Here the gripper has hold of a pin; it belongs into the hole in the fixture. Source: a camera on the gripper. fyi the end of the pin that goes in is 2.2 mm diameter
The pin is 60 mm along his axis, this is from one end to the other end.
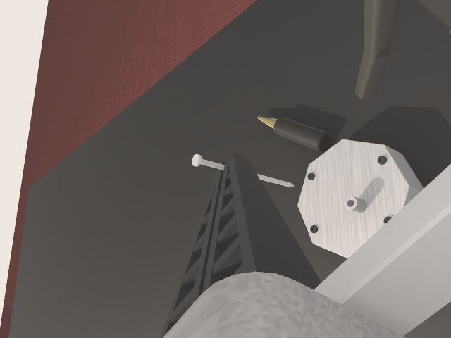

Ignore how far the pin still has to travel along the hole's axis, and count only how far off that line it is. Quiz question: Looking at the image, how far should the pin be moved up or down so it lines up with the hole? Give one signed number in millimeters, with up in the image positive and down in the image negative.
-1.0 mm
